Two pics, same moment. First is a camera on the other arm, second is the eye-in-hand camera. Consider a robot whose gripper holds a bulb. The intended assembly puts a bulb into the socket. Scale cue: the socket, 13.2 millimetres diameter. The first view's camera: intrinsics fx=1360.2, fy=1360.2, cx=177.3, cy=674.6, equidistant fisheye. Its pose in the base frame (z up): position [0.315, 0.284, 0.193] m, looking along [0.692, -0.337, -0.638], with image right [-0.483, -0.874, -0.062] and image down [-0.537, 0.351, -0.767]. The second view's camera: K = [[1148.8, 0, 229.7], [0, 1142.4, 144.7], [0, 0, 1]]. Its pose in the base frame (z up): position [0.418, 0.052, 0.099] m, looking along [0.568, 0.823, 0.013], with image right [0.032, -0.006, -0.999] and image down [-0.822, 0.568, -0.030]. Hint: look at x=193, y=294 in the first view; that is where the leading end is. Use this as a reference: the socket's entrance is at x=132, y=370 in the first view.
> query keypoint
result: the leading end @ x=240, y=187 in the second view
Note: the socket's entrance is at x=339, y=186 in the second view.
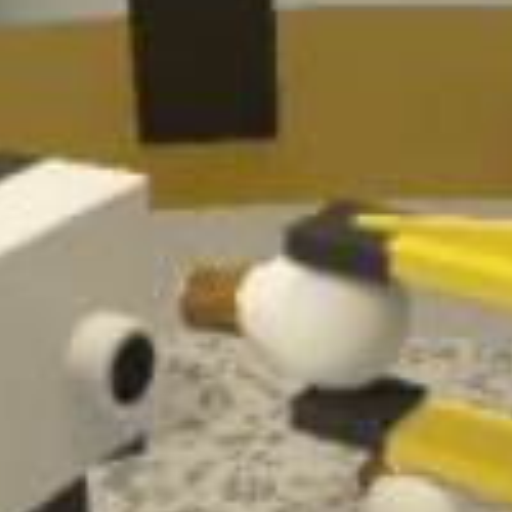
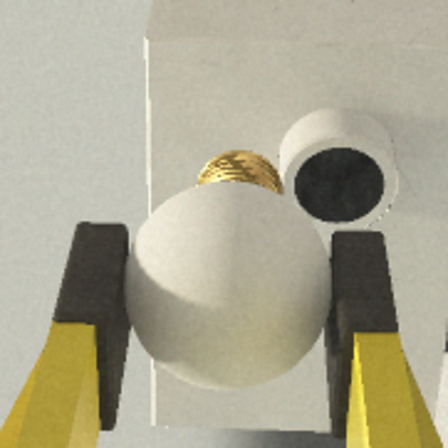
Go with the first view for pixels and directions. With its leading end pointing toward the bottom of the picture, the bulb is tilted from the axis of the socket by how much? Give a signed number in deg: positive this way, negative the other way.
5.5
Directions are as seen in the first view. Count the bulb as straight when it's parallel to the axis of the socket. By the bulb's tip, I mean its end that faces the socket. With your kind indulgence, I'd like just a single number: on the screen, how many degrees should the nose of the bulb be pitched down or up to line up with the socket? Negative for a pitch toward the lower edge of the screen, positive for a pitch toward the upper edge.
+5.5°
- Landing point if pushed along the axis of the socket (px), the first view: x=145, y=284
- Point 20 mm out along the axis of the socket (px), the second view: x=347, y=266
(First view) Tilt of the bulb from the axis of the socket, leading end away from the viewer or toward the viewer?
Toward
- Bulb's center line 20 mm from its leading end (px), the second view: x=231, y=257
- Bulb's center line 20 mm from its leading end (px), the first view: x=301, y=309
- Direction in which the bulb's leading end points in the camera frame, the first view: [-0.87, -0.24, 0.43]
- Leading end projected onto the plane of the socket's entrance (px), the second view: x=241, y=150
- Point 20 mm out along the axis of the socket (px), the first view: x=227, y=396
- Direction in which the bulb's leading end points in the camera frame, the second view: [0.06, -0.39, 0.92]
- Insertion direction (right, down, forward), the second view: [0.03, -0.50, 0.87]
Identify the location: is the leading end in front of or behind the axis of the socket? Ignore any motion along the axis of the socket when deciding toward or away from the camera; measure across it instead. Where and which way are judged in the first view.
In front
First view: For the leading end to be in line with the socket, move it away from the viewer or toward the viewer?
Away
